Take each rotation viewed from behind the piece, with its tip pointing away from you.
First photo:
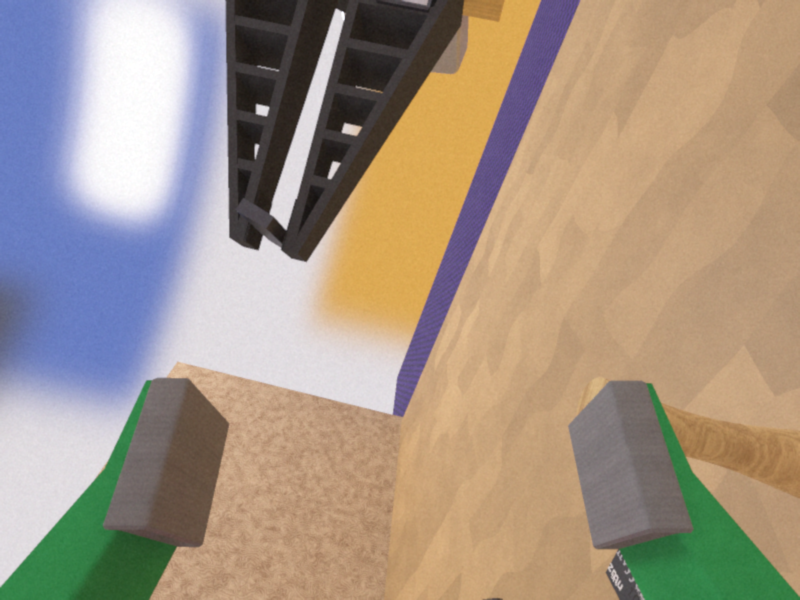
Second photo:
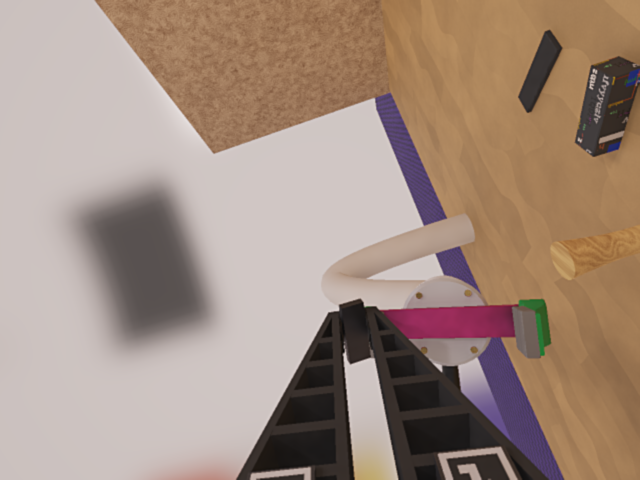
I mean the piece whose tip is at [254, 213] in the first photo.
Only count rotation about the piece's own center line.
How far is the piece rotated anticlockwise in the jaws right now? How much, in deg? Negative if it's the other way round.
+18
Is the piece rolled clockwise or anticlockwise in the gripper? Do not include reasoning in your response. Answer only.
Anticlockwise
